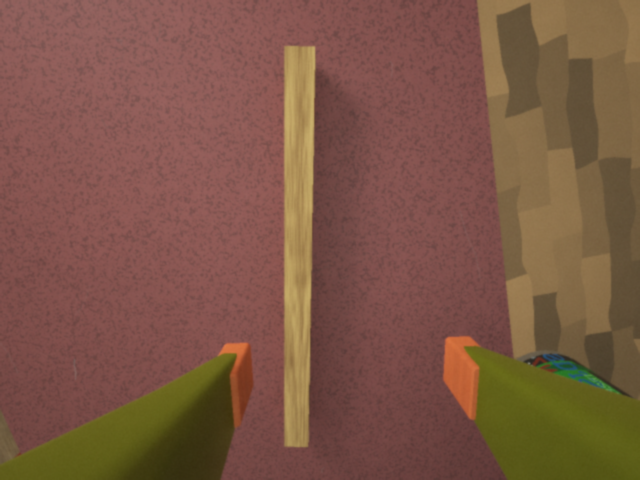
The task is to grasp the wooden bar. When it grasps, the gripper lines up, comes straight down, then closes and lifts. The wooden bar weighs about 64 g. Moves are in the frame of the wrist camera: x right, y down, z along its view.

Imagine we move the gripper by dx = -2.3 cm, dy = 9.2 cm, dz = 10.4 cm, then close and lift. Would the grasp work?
Yes.

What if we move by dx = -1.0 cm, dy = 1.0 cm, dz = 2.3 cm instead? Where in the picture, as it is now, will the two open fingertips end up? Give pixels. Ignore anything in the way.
[243, 364] and [399, 359]

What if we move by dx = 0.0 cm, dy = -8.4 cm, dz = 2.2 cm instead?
[264, 156] and [421, 152]

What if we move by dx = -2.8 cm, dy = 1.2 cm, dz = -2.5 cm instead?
[131, 447] and [385, 439]
